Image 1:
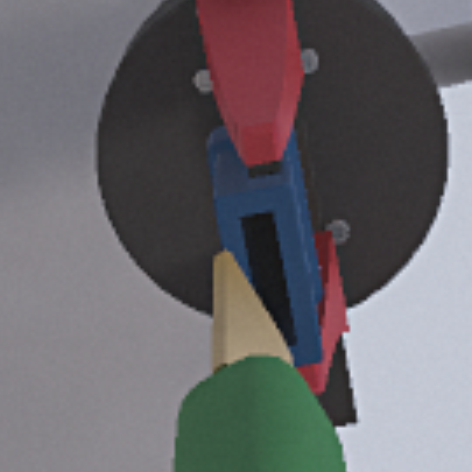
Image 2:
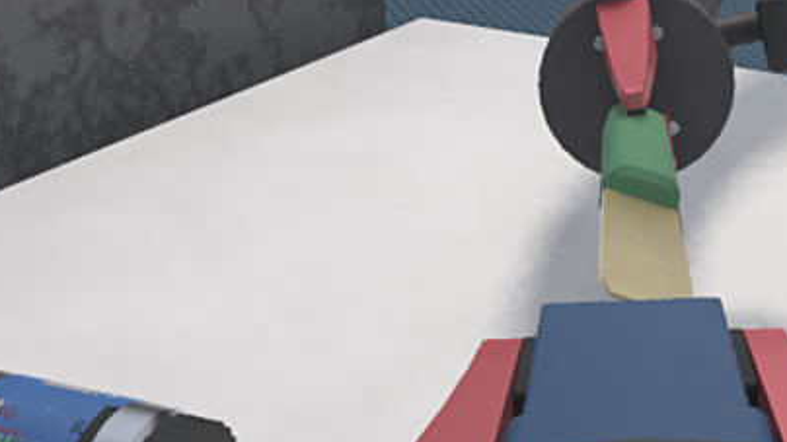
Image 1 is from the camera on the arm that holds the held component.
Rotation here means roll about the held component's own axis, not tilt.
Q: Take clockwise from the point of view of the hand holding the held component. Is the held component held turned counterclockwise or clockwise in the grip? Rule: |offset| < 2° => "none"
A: Counterclockwise
